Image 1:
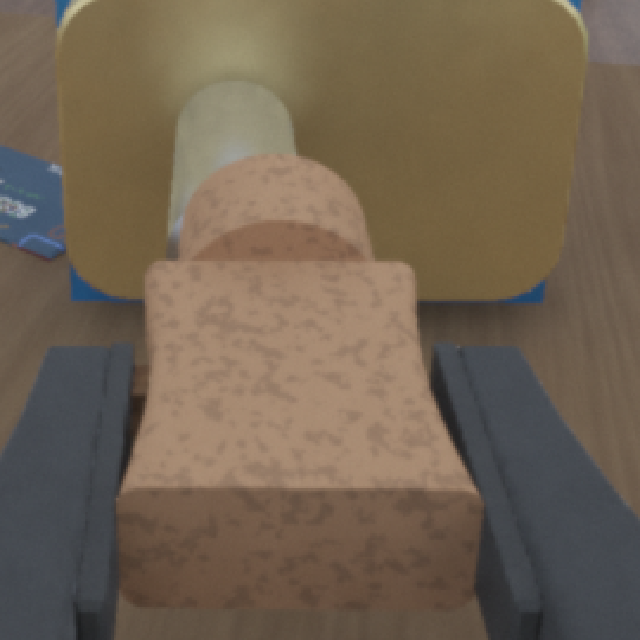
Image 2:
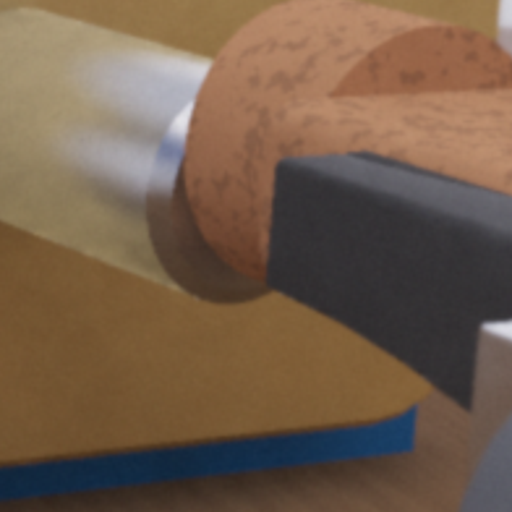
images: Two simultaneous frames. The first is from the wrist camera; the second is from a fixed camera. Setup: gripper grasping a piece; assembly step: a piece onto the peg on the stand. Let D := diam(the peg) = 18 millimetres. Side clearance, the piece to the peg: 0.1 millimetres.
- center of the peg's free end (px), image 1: [238, 262]
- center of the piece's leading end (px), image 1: [272, 235]
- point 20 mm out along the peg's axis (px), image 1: [242, 372]
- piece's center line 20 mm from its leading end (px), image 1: [281, 341]
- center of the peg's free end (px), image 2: [253, 194]
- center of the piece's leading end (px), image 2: [303, 140]
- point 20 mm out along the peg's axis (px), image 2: [416, 250]
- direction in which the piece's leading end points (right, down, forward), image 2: [-0.49, -0.24, 0.84]
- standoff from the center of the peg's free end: 0.2 mm
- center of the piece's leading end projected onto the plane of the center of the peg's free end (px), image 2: [301, 139]
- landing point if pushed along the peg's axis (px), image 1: [272, 234]

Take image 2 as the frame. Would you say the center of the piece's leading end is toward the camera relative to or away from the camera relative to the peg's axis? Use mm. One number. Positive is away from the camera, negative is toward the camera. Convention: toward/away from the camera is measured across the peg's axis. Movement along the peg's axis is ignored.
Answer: 2.7

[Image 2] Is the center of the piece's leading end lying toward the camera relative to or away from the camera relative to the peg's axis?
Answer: away

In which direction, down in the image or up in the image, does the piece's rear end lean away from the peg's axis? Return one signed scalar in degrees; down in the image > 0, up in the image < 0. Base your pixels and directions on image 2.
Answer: 0

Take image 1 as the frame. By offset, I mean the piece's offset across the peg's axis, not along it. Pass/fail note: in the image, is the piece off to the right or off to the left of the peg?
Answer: Off to the right

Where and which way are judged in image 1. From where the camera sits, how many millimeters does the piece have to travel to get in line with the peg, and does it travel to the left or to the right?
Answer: 4.4 mm, to the left
